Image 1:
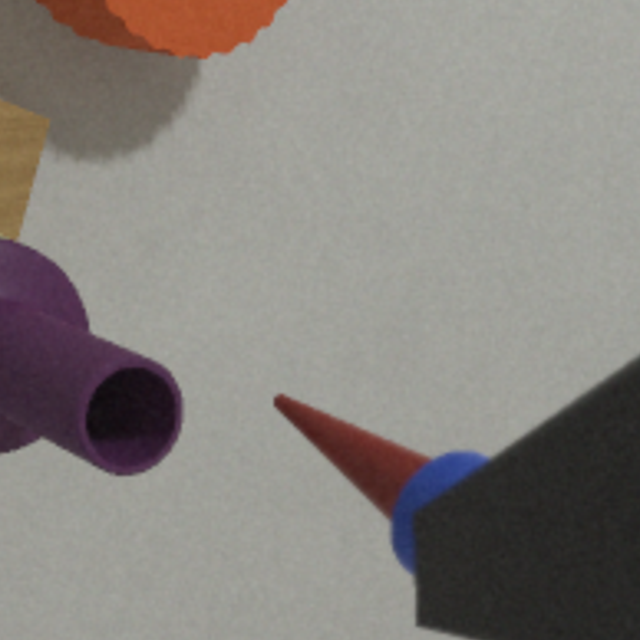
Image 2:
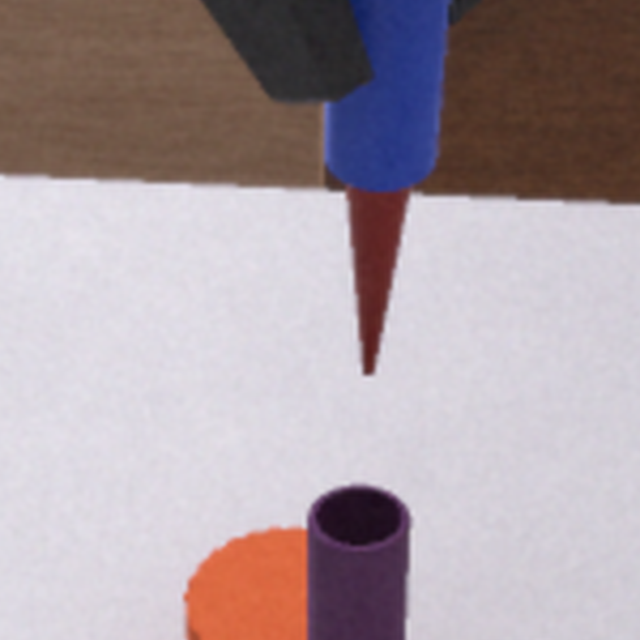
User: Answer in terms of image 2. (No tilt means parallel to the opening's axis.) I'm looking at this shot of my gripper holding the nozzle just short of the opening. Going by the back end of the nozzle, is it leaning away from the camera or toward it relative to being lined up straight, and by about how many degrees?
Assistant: Toward the camera, 7°
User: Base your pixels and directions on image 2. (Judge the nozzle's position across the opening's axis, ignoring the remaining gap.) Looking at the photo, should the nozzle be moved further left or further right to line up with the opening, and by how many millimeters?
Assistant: Further left, 0.9 mm
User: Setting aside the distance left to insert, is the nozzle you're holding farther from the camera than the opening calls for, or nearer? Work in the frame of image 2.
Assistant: Farther
